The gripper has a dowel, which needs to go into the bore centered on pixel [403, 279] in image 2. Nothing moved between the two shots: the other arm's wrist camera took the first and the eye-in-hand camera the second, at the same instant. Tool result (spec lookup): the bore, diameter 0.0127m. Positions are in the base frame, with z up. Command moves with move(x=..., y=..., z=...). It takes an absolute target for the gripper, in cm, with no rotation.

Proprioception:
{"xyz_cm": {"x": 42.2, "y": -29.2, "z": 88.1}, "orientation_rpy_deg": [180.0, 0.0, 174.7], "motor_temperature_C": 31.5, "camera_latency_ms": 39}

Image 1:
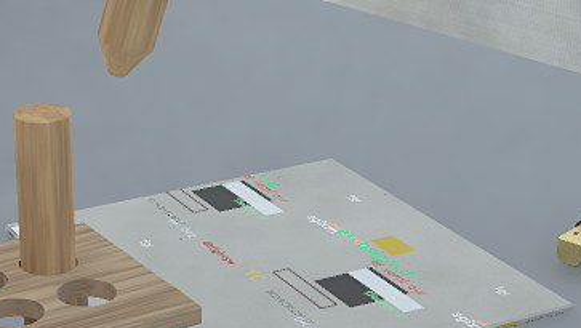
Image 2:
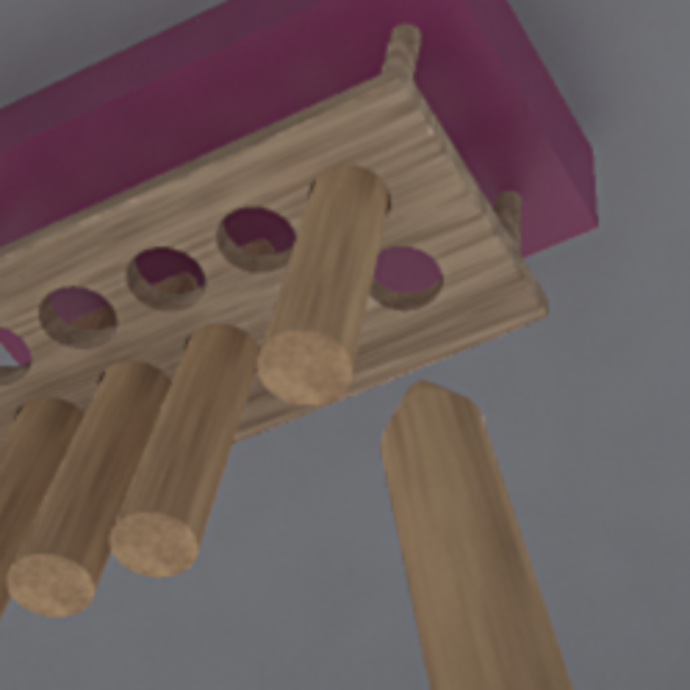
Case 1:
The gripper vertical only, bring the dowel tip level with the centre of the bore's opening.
move(x=42.2, y=-29.2, z=84.1)
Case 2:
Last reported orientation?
[180.0, 0.0, 174.7]
